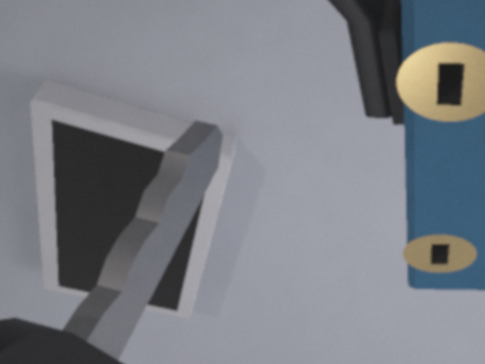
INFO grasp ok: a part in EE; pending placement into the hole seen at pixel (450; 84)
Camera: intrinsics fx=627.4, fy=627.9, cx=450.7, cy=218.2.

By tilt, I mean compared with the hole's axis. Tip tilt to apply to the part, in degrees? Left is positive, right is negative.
+13°

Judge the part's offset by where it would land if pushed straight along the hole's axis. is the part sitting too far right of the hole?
no

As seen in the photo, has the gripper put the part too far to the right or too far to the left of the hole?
It has put it too far to the left.

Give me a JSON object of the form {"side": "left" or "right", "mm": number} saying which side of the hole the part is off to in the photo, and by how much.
{"side": "left", "mm": 26.2}

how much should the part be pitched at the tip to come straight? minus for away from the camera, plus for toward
-9°

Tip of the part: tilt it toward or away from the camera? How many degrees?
Away, 9°

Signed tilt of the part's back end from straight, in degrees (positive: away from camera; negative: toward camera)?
+9°

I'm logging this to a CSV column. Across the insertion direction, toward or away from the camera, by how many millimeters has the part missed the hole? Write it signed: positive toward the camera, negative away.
-8.1
